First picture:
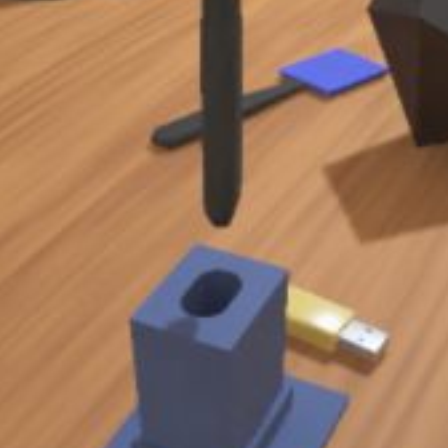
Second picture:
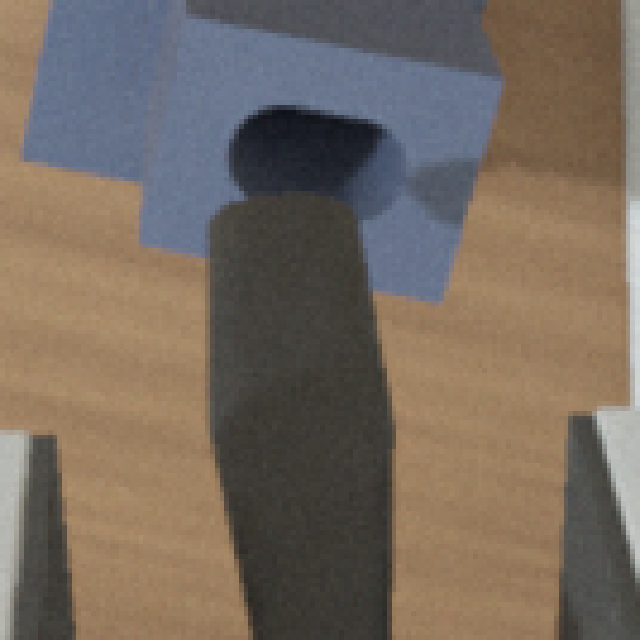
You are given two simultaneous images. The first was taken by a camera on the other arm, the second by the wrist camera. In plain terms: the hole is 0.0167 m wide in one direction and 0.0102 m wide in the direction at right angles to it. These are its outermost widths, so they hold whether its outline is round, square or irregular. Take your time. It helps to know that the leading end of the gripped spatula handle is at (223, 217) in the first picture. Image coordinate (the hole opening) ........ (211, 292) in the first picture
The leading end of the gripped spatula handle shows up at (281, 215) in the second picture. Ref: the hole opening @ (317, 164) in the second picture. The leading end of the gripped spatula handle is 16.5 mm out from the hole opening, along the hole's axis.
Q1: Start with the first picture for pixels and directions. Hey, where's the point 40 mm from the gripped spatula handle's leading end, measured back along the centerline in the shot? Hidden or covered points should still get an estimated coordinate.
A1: (221, 31)

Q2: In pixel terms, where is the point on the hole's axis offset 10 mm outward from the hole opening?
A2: (210, 254)

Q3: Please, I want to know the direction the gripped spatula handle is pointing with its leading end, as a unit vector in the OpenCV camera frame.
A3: [0.00, 0.70, 0.71]

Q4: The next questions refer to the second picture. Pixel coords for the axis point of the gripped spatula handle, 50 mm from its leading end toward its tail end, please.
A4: (309, 509)

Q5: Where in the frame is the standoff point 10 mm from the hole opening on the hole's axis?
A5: (323, 204)

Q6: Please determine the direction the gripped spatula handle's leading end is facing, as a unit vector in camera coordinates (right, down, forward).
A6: [0.02, -0.39, 0.92]

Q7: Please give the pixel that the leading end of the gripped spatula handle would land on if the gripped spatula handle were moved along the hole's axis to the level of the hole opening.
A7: (275, 147)

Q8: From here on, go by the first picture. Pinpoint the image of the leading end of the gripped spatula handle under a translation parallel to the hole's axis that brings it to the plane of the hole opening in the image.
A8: (223, 282)

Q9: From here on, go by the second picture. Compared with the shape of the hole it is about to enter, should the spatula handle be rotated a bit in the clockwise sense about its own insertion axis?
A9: Yes

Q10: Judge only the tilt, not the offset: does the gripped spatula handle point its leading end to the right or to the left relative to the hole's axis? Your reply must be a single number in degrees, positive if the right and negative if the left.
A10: 0

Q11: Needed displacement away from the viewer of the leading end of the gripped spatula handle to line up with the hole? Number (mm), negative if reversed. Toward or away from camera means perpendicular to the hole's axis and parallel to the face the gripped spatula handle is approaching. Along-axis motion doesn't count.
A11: 2.1
